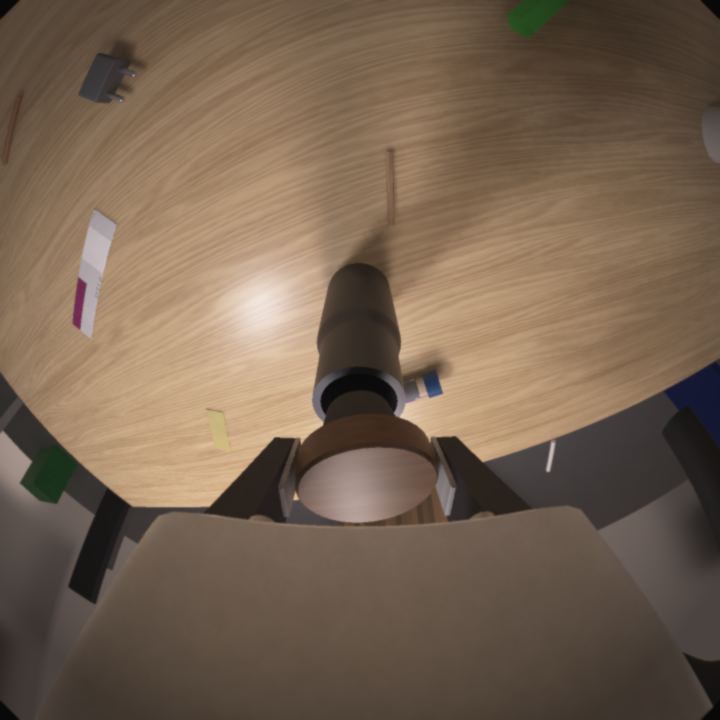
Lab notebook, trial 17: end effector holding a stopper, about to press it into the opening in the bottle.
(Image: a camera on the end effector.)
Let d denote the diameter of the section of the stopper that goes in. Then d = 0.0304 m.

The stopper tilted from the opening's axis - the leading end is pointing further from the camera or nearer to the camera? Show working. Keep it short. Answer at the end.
If it were straight, the stopper would be seen about 47° from end-on
It's seen about 44° from end-on
Its back end leans 47 - 44 = 3° nearer to the camera, so its leading end points further from the camera
Final answer: further
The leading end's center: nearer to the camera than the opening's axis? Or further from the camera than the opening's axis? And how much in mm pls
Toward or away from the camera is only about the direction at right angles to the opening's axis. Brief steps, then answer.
Leading end at [358, 415], opening at [358, 403]
Gap along the axis ≈ 9.4 mm
Pushed straight in, it lands at [358, 397]
Its miss has a component of 6.2 px nearer to the camera
Scale that way ≈ 1.83 px/mm
Offset = 6.2 / 1.83 = 3.4 mm
Final answer: nearer, 3.4 mm
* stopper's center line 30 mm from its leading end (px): [367, 483]
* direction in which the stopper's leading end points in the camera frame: [-0.09, -0.55, 0.83]
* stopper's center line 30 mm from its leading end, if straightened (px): [358, 486]
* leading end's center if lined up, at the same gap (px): [359, 421]
